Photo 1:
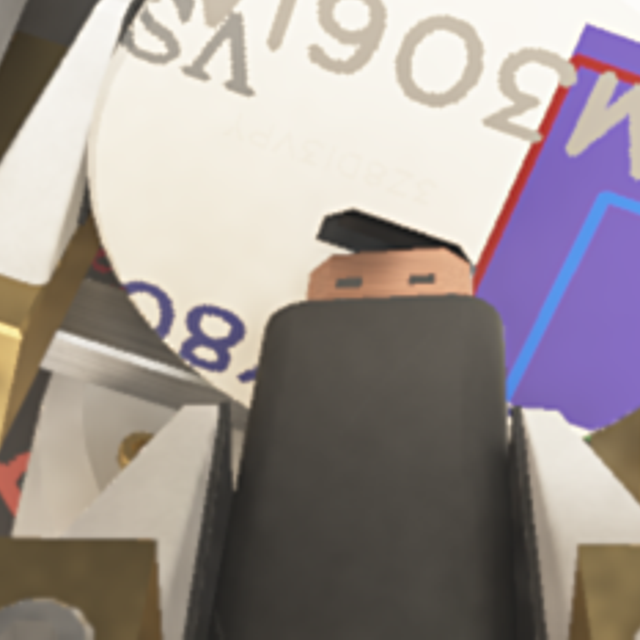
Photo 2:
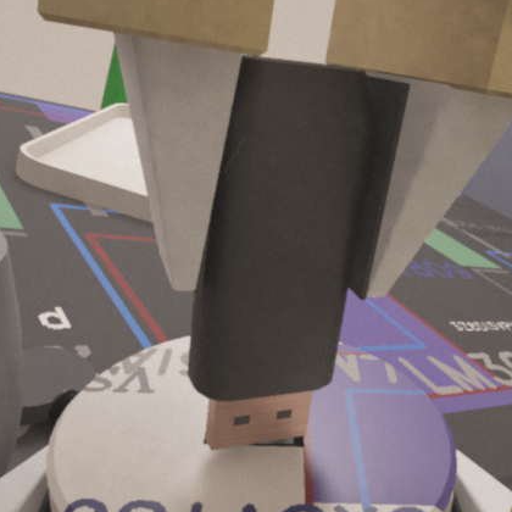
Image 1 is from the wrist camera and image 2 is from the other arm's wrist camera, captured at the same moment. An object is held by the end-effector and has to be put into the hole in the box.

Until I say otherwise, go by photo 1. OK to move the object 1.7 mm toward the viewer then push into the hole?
Not yet. Swing the object's rear end 5.2° to the left, pivoting on its tip. Twist it 23.3° clockwise, as seen from its rear end. Then make that move, and guide it straight in.
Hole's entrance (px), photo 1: [398, 246]
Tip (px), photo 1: [390, 270]
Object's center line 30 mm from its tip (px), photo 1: [370, 544]
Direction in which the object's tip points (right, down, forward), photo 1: [0.02, -0.45, 0.89]
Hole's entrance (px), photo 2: [254, 435]
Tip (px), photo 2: [253, 434]
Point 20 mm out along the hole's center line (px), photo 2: [257, 310]
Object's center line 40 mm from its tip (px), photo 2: [290, 150]
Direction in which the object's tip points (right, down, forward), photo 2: [-0.13, 0.93, 0.35]
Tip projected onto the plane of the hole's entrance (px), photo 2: [253, 442]
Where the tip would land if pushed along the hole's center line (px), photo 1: [392, 260]

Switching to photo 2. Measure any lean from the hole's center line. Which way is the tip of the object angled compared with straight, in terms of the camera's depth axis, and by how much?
Toward the camera, 2.4°

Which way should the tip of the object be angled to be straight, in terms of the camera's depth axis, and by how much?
Away from the camera, 2.4°

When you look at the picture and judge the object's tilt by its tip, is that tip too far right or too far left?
The tip is too far left.
